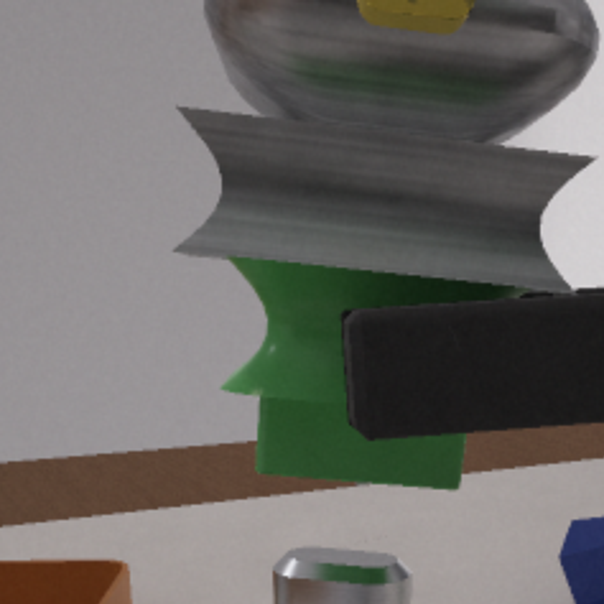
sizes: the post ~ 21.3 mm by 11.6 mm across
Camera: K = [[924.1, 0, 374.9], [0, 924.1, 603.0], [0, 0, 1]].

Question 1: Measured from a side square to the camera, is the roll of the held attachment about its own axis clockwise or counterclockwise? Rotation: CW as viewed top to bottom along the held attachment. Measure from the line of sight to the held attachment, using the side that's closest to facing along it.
Counterclockwise

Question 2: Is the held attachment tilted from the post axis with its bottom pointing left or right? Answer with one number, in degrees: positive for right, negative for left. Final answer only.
-5

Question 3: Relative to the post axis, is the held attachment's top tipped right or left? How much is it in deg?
Right, 5°

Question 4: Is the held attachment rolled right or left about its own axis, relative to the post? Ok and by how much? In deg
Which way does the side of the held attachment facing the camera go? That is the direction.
Right, 20°

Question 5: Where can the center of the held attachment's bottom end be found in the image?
(355, 470)

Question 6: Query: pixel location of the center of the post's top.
(341, 556)

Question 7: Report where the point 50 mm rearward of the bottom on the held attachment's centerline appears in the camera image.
(391, 81)

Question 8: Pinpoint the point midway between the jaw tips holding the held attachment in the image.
(337, 359)

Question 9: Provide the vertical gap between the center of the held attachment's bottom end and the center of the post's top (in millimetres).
13.3 mm

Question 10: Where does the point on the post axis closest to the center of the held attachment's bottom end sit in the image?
(340, 469)

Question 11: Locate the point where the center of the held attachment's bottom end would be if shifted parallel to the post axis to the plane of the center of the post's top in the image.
(356, 558)
